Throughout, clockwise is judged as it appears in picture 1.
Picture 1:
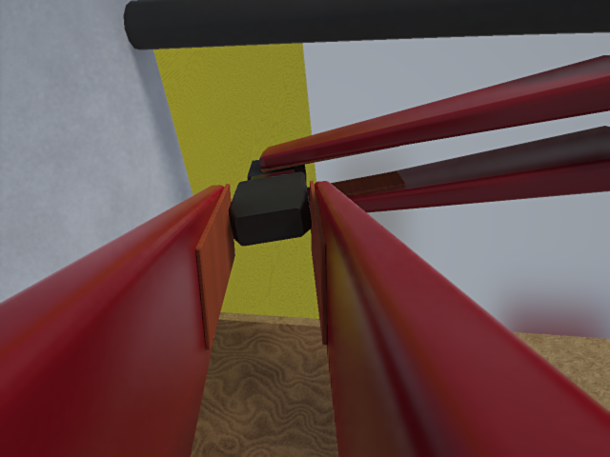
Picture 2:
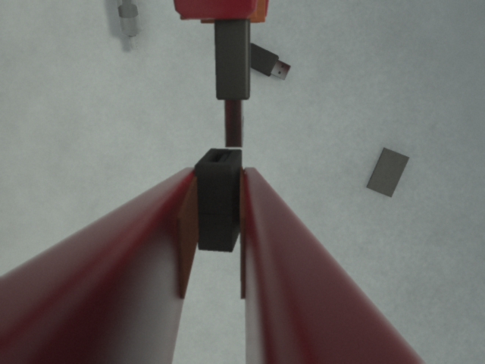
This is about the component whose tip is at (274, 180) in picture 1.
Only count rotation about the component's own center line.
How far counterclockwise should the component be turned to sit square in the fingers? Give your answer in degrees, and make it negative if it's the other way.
-7

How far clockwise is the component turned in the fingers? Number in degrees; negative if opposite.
-7
